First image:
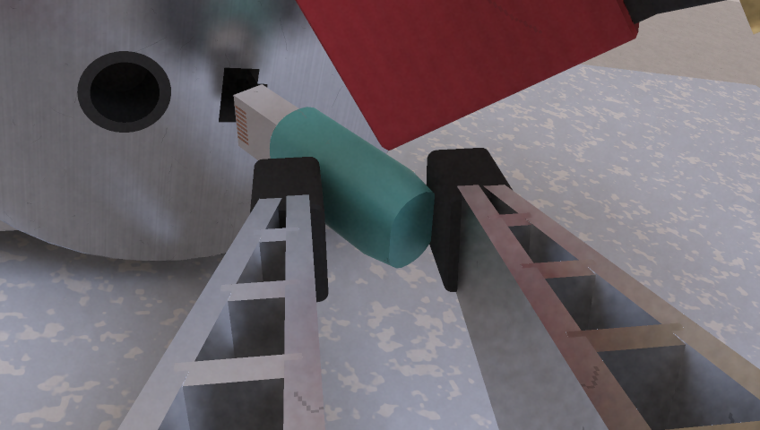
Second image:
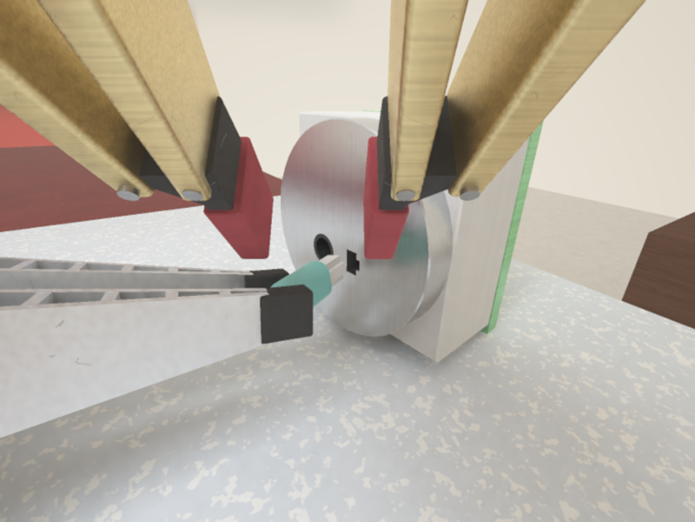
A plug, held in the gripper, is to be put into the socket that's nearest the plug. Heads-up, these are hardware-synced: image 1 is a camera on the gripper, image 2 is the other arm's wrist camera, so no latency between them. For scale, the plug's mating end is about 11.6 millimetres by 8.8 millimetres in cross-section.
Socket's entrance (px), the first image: (238, 95)
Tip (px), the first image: (249, 114)
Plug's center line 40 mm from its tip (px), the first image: (387, 212)
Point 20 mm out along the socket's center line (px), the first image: (264, 142)
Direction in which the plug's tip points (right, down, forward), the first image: [-0.68, -0.48, 0.55]
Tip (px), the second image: (335, 266)
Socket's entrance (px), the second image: (351, 262)
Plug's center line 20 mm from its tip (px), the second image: (313, 282)
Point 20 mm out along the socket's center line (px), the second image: (319, 274)
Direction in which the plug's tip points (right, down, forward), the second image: [0.46, -0.34, 0.82]
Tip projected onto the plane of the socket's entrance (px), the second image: (350, 261)
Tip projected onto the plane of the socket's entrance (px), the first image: (237, 92)
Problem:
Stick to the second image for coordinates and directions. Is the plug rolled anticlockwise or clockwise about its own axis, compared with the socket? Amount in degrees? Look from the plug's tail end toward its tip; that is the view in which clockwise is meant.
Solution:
Anticlockwise, 12 degrees
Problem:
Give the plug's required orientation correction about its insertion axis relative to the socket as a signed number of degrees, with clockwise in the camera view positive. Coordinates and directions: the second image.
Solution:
12°
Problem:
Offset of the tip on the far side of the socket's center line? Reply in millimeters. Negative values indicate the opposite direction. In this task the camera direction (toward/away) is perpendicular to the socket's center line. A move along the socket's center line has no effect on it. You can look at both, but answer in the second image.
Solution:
0
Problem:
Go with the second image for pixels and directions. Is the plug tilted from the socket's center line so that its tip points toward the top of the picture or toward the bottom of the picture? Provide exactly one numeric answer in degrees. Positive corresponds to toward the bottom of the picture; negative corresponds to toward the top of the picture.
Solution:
-9
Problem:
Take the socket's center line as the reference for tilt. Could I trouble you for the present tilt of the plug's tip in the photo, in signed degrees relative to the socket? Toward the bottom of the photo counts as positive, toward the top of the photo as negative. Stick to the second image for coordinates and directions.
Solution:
-9°
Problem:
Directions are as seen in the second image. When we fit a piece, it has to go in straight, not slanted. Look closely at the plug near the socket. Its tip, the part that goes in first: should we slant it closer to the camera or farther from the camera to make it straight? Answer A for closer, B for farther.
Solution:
A
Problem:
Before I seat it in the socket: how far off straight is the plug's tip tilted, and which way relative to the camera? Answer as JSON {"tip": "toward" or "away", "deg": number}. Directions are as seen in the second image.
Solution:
{"tip": "away", "deg": 18}
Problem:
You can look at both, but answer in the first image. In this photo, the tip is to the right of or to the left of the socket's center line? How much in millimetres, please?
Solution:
0 mm
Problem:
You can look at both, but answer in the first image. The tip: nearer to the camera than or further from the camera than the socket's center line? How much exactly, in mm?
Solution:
Nearer, 1 mm
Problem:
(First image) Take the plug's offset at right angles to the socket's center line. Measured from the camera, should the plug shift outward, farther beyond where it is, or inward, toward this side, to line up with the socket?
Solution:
Outward
